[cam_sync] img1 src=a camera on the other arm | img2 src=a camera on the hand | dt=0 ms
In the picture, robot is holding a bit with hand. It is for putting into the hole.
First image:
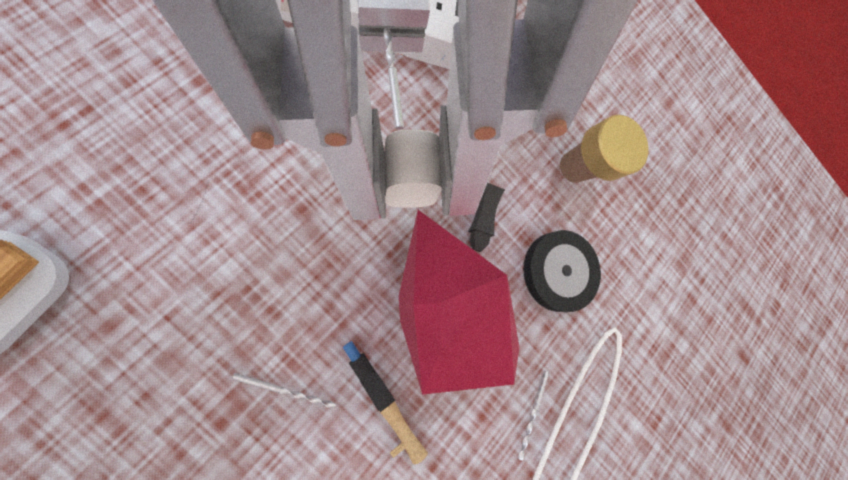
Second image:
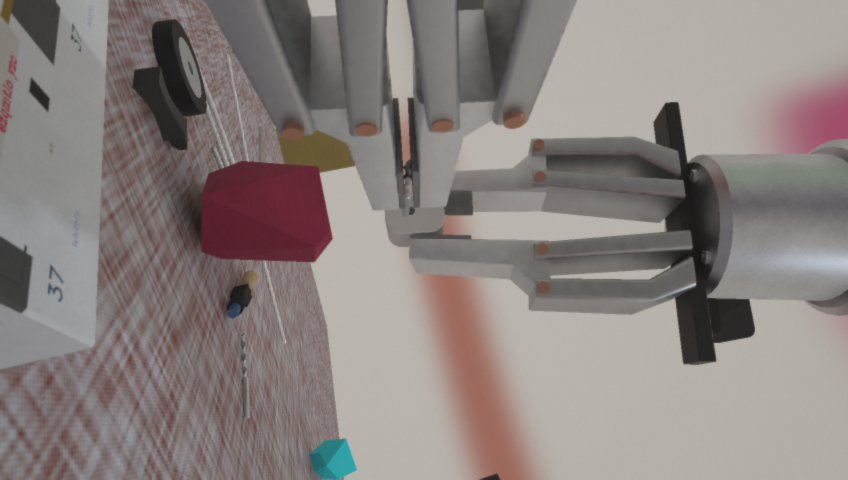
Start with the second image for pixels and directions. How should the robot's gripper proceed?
Tilt the bit's back end 2 degrees to the left and 6 degrees away from the viewer, pivoting on its leading end. Move the bit 2 mm to the right and 5 mm away from the viewer. Then slide it straight in.
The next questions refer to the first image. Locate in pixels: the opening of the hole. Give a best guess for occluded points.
(414, 148)
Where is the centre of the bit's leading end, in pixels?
(399, 128)
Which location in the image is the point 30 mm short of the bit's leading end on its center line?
(389, 47)
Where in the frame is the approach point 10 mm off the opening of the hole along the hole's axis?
(413, 120)
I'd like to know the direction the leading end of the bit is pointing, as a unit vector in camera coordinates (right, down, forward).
[0.13, 0.98, -0.17]
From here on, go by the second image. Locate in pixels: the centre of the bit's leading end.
(405, 213)
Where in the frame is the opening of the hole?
(409, 210)
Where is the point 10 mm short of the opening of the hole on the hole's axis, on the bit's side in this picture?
(409, 200)
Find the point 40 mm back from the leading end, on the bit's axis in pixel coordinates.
(407, 175)
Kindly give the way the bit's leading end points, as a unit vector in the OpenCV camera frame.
[-0.07, 0.25, 0.97]
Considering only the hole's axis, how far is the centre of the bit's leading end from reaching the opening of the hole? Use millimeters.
8 mm
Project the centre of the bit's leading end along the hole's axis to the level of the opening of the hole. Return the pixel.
(405, 220)
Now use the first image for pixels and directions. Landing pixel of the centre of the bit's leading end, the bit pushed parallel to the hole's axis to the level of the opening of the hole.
(400, 150)
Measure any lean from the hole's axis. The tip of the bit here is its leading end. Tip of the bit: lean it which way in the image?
Left
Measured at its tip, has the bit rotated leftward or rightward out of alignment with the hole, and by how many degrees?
Rightward, 5°
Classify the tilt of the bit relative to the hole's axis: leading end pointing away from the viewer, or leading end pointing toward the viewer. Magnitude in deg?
Away, 3 degrees
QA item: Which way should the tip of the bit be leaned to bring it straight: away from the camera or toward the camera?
The tip should be leaned 3° toward the camera.
